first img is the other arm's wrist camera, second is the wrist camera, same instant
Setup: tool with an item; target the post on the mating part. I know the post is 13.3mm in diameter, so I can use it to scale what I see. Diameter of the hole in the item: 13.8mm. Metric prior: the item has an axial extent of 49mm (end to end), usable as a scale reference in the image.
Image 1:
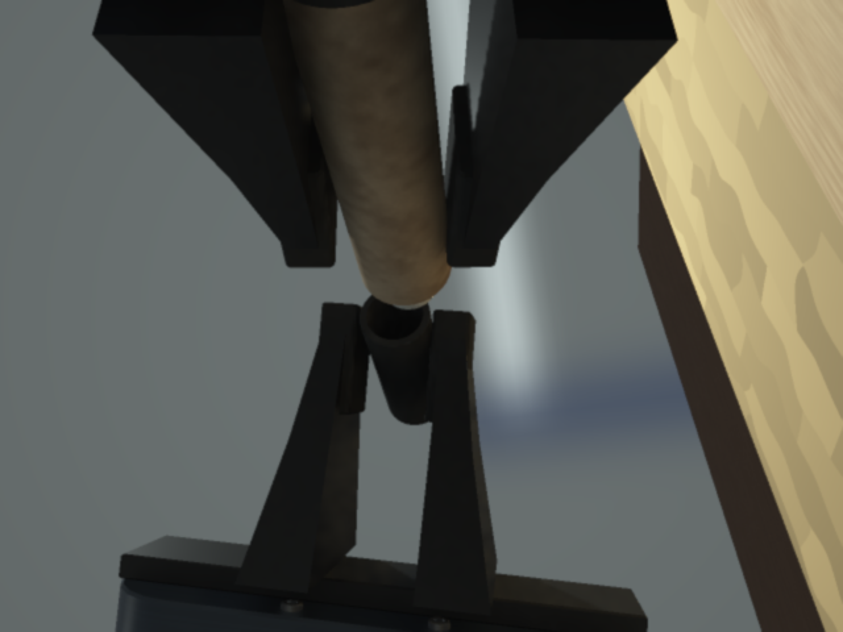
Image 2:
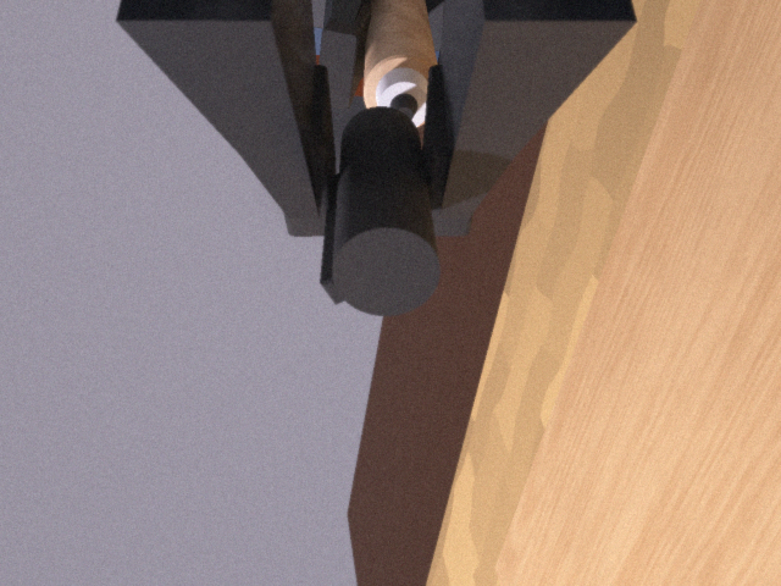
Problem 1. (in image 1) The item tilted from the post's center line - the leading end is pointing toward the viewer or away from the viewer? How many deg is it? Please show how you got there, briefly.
Leading end at (394, 314)
30 mm back along its center line: (408, 370)
If it were straight, that would be at (407, 367)
The difference has a component of 3.2 px toward the viewer
At about 3.28 px/mm, that's 3.2 / 3.28 = 1.0 mm
Its tail end leans asin(1.0 / 30) = 2° that way, so its leading end points away from the viewer
Answer: away, 2 deg
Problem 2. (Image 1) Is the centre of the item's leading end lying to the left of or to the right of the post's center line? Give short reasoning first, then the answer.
Leading end at (394, 314), post at (411, 296)
Gap along the axis ≈ 11.6 mm
Pushed straight on, it lands at (388, 289)
Its miss has a component of 21.4 px to the left
Scale that way ≈ 4.44 px/mm
Offset = 21.4 / 4.44 = 4.8 mm
Answer: left
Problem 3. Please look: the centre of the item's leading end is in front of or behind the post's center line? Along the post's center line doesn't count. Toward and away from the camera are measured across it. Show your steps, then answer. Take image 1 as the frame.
Image 1: leading end at (394, 314), post at (411, 296)
Image 2: leading end at (380, 143), post at (404, 115)
Let g be the gap along the axis, d the offset away from image 1's camera, and s the offset to the right in image 1
s ≈ -4.8 mm
In image 1 it looks 3.5 mm out along the axis: 0.51 g - 0.86 d - 0.02 s = 3.5
In image 2 it looks 5.5 mm out along the axis: 0.41 g + 0.83 d + 0.37 s = 5.5
Solving: g = 11.7 mm, d = 3.0 mm
Answer: behind
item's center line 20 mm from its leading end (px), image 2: (382, 187)
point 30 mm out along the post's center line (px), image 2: (409, 180)
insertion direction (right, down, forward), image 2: [-0.02, -0.62, 0.78]
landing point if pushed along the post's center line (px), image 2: (380, 121)
